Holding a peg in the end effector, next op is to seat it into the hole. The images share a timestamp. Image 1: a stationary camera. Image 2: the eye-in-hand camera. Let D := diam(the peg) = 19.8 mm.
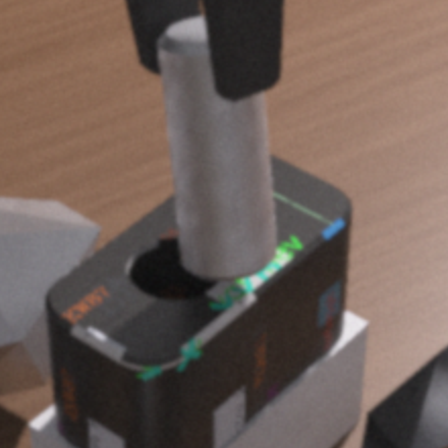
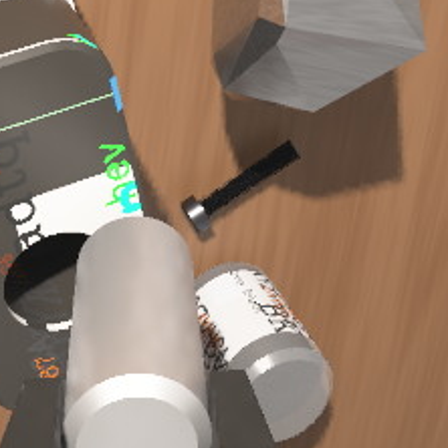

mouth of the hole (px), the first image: (175, 268)
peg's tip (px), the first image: (230, 264)
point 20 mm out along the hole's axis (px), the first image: (173, 194)
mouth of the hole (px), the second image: (61, 281)
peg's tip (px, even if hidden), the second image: (134, 262)
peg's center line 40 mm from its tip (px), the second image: (136, 400)
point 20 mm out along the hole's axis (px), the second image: (89, 350)
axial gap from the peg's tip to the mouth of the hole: 6 mm
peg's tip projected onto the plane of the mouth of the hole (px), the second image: (125, 244)
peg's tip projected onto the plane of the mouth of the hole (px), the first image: (230, 286)
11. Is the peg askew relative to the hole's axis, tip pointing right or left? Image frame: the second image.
right
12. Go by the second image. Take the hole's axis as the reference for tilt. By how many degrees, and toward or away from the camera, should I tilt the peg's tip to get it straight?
11 degrees, toward the camera.
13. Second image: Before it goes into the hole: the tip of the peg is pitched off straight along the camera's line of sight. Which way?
Away from the lens
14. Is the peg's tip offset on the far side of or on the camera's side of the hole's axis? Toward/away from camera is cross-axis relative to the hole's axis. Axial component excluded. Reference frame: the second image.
camera's side
